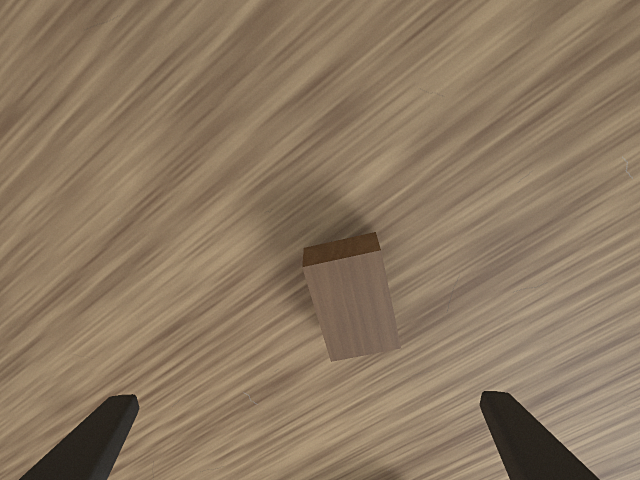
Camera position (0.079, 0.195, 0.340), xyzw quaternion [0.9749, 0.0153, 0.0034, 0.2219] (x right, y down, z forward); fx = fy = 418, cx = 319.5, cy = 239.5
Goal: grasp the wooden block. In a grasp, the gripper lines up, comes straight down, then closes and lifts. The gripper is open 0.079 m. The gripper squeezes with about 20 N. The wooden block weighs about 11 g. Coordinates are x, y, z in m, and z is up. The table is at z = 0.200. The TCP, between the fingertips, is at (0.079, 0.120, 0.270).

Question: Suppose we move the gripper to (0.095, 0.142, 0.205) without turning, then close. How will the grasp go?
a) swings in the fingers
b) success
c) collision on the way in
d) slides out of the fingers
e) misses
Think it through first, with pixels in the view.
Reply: Open fingertips: (246, 211) and (474, 208)
Their height above the table: 0.005 m
Way in: clear.
Between the pads: nothing. They close 0.008 m to the side of it.
Answer: e

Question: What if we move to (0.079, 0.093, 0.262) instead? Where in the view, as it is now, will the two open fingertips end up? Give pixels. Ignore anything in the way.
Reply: (164, 452) and (451, 449)

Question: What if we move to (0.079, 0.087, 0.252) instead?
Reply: (179, 437) and (441, 434)

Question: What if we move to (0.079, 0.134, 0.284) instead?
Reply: (96, 406) and (521, 402)

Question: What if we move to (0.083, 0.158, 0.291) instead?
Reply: (68, 325) and (609, 319)

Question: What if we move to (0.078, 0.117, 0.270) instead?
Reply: (136, 412) and (474, 409)
